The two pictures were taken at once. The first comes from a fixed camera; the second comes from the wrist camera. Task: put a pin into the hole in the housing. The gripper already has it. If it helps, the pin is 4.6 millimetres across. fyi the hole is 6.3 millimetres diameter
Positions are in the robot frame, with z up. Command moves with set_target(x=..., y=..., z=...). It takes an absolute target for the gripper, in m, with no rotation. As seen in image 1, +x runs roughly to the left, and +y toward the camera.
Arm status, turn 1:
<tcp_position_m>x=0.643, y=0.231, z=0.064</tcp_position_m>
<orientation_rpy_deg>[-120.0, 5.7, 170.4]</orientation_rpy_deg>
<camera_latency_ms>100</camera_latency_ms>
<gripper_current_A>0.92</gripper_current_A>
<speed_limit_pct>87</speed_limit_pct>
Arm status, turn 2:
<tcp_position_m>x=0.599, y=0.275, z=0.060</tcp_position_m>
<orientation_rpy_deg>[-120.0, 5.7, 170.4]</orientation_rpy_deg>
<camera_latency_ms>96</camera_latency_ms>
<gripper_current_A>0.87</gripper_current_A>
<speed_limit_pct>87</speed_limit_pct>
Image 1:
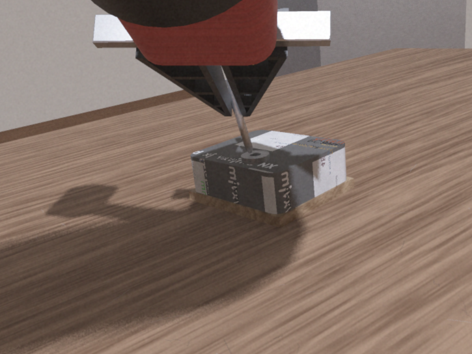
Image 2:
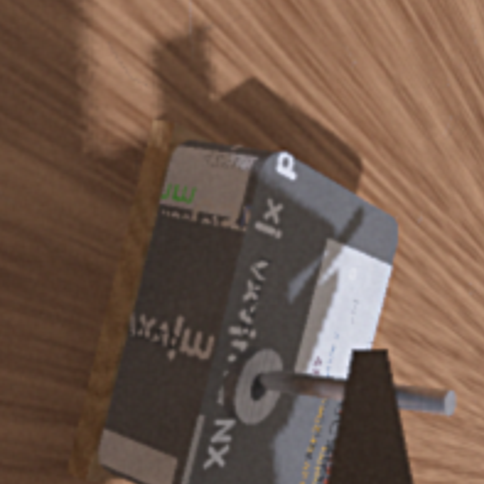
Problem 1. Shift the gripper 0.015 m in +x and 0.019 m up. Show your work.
Now at x=0.599, y=0.275, z=0.060
Move by x=0.015, y=0.000, z=0.019
x: 0.599 + 0.015 = 0.614
y: 0.275 + 0.000 = 0.275
z: 0.060 + 0.019 = 0.079
Answer: set_target(x=0.614, y=0.275, z=0.079)

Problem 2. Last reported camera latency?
96 ms

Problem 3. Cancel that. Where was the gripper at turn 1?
x=0.643, y=0.231, z=0.064
